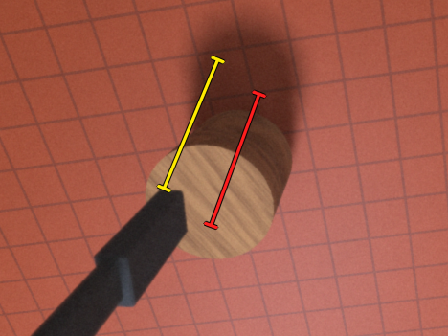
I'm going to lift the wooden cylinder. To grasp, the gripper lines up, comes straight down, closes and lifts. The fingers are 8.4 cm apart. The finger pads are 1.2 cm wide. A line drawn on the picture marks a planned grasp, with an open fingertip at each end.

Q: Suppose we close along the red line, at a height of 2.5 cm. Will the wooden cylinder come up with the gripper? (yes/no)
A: yes
